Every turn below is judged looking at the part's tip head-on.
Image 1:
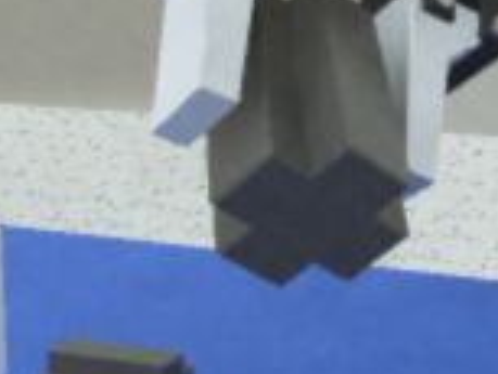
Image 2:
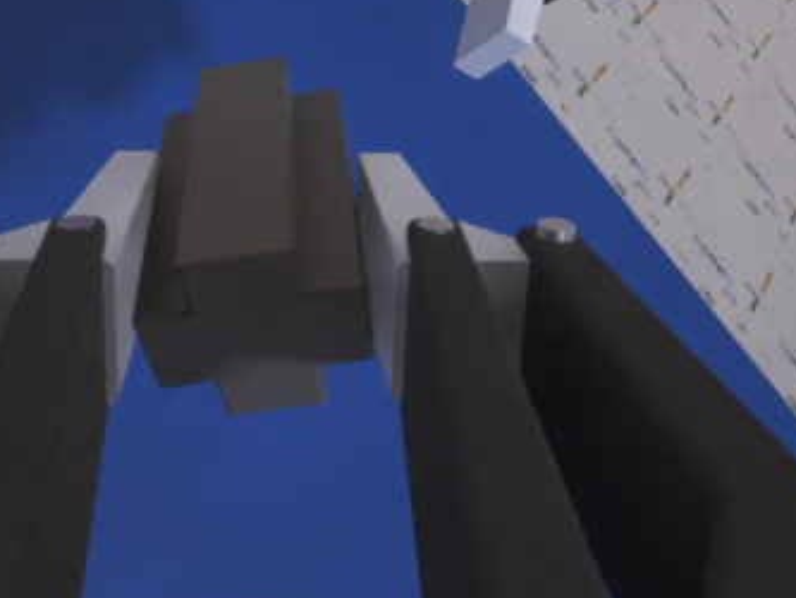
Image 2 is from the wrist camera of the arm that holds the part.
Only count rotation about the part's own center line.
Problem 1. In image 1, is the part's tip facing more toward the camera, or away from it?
toward
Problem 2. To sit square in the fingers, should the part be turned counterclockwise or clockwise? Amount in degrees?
counterclockwise, 12°
